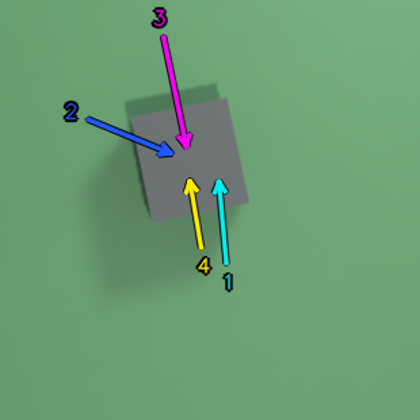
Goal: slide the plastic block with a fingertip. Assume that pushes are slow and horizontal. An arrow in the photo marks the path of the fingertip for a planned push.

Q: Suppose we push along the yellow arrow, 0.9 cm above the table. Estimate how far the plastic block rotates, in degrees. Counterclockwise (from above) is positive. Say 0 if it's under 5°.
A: 0
